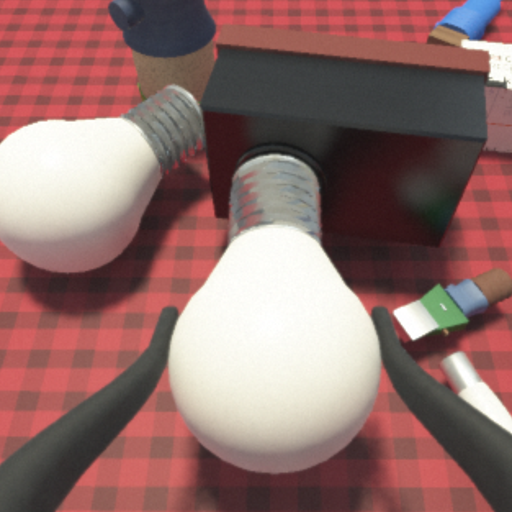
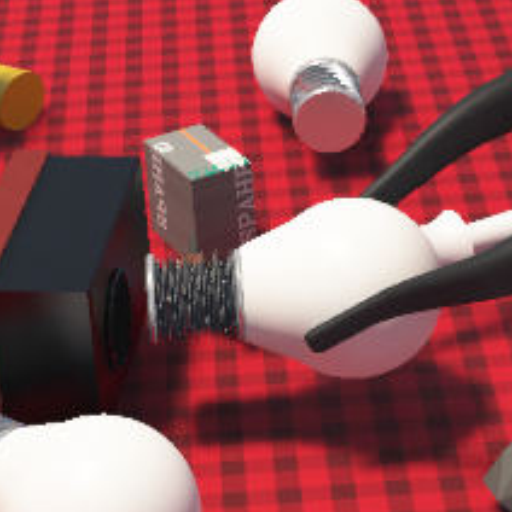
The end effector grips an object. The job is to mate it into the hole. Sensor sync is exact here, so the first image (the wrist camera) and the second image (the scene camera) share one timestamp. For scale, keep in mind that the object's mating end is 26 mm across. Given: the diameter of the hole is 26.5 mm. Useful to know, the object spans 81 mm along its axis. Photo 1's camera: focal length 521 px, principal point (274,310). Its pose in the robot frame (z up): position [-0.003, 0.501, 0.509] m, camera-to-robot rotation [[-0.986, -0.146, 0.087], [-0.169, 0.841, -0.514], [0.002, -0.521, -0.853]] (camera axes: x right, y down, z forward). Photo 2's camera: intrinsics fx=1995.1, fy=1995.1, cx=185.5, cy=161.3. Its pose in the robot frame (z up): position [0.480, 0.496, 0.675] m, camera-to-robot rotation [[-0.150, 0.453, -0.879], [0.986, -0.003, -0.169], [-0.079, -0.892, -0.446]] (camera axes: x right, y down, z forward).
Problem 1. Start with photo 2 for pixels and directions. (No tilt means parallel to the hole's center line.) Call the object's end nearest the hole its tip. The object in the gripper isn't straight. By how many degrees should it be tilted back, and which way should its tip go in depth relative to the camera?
9°, tip away from the camera

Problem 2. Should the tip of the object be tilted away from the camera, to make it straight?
Yes

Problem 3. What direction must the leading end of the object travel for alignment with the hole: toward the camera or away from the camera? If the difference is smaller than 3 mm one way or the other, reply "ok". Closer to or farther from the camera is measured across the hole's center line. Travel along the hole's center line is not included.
Away

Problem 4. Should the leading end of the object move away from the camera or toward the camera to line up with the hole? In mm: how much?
Away, 4.0 mm

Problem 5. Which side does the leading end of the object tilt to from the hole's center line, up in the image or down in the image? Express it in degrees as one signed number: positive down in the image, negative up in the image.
4
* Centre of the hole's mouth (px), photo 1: (279,183)
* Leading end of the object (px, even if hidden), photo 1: (274,185)
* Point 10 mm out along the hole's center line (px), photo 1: (274,207)
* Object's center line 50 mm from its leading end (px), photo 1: (274,339)
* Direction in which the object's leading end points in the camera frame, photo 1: [0.00, -0.87, 0.50]
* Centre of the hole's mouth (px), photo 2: (121,321)
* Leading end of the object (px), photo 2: (148,299)
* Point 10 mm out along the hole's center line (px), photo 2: (157,321)
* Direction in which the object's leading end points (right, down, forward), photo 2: [-1.00, 0.06, 0.01]
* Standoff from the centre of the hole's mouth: 8.2 mm
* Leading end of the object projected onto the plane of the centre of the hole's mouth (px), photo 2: (119,299)
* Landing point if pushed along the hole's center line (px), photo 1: (279,166)
